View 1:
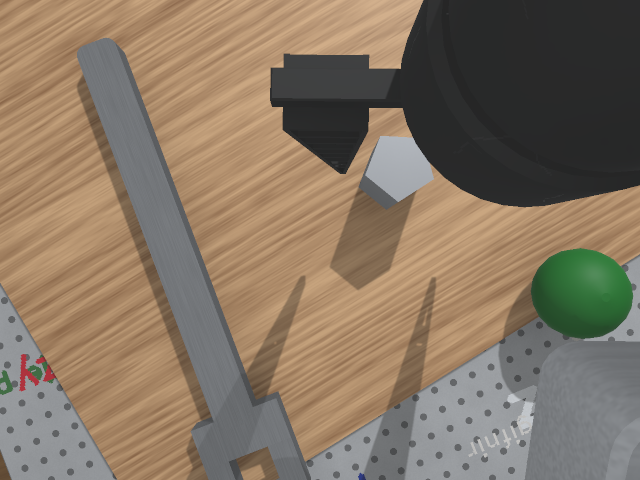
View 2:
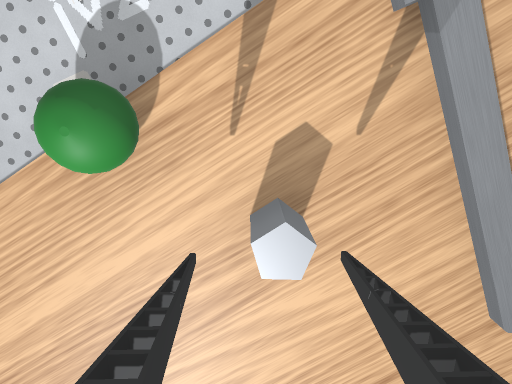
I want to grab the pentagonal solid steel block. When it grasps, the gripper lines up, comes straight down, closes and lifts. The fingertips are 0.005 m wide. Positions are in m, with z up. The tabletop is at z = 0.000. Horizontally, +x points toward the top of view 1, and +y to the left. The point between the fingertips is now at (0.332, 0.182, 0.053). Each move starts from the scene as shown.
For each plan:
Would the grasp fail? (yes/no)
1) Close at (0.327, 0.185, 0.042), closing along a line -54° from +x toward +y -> no
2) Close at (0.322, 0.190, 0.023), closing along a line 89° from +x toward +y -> yes
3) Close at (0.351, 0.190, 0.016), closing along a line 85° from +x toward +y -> no
